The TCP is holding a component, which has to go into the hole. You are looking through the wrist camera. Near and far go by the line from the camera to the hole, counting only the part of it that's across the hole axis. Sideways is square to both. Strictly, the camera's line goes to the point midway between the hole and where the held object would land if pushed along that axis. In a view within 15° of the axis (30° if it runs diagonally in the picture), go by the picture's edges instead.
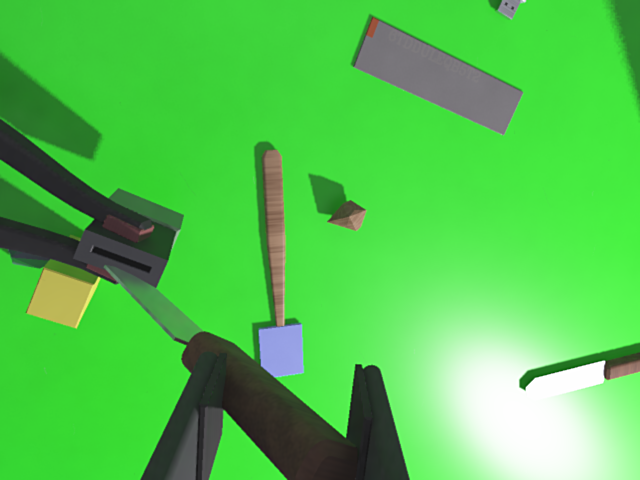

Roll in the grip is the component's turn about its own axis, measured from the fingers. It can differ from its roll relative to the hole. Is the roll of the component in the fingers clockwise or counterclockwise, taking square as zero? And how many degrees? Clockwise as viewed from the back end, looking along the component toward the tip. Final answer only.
Clockwise, 31.1 degrees

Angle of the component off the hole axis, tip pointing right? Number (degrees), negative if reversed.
-21.6

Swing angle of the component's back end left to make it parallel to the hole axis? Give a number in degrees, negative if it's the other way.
21.6

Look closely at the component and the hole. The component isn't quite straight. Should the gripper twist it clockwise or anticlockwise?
anticlockwise

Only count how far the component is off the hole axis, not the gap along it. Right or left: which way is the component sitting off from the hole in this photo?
right
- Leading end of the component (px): [124, 272]
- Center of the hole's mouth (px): [121, 259]
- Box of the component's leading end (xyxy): [114, 266, 134, 277]
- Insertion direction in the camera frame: [-0.21, -0.29, 0.93]
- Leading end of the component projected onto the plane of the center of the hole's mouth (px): [129, 261]
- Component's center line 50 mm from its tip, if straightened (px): [95, 330]
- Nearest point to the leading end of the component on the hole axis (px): [116, 269]
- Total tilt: 25.1 degrees
